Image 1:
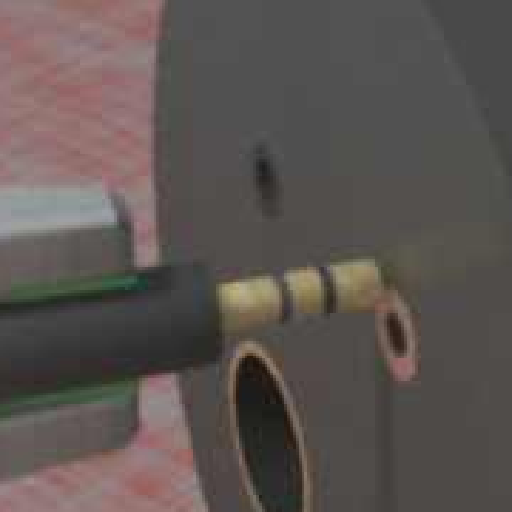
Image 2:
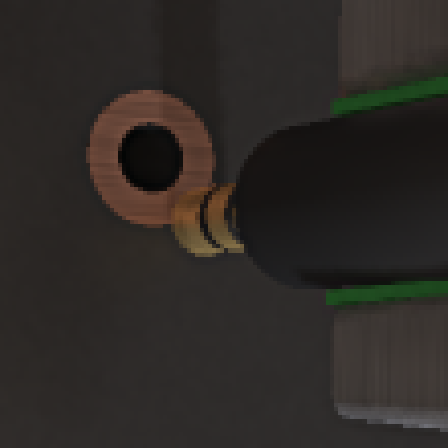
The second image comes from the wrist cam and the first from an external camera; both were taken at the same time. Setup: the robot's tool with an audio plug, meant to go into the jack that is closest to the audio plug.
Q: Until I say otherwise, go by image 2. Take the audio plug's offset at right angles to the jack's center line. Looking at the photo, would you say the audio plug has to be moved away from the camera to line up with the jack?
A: No

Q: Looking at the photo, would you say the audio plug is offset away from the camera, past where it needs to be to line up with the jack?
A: Yes

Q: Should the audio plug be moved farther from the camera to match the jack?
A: No

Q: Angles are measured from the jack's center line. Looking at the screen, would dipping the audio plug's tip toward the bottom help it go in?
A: Yes

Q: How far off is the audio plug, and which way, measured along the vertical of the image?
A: 3.9 mm toward the bottom

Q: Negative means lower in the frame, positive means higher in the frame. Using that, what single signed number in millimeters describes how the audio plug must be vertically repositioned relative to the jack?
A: +3.9 mm
